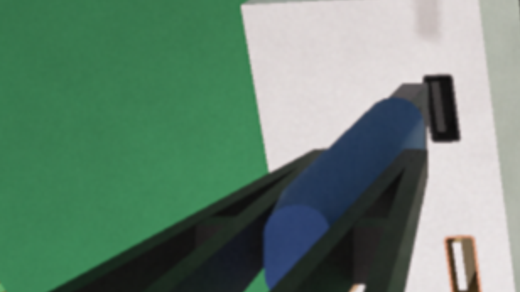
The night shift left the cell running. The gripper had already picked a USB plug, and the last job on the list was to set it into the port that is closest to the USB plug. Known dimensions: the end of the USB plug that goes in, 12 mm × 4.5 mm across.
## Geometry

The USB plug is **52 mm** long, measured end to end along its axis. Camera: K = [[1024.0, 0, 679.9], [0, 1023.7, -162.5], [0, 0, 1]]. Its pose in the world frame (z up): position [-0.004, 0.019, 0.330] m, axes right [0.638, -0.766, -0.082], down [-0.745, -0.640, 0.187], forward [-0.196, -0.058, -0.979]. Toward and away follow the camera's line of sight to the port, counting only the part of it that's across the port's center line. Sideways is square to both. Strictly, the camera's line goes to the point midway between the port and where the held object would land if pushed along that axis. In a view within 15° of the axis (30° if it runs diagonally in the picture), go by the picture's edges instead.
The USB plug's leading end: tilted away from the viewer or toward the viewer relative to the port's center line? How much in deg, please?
10° away

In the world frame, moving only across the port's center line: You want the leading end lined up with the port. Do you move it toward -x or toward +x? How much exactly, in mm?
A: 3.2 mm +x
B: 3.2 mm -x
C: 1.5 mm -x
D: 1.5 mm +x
B

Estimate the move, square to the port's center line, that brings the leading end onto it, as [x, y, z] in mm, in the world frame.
[-3.2, -3.1, 0.0]

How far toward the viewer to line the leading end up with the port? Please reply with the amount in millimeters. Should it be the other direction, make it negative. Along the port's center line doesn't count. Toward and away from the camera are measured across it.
-3.4

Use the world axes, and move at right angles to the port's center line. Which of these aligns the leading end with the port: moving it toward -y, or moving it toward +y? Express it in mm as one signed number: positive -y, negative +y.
+3.1

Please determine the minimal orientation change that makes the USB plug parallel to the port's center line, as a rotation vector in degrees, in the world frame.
[2, -10, 0]

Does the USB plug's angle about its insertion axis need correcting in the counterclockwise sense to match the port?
Yes.

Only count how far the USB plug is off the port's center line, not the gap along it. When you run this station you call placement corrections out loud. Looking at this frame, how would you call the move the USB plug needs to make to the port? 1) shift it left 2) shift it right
2

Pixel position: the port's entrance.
(441, 108)

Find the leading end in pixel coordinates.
(414, 118)

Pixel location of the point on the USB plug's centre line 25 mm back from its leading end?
(369, 171)

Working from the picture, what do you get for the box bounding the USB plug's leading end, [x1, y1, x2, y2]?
[401, 82, 428, 154]

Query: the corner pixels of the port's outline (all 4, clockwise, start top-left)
(424, 76), (450, 75), (459, 140), (432, 141)

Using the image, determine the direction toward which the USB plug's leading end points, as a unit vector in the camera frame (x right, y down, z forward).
[0.00, -0.03, 1.00]

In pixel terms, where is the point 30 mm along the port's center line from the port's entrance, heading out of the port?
(380, 197)

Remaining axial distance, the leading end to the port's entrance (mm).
12.9 mm

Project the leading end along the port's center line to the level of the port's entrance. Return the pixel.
(439, 85)

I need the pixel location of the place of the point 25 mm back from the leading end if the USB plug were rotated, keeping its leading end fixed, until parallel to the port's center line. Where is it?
(356, 198)

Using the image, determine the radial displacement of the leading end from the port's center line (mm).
4.4
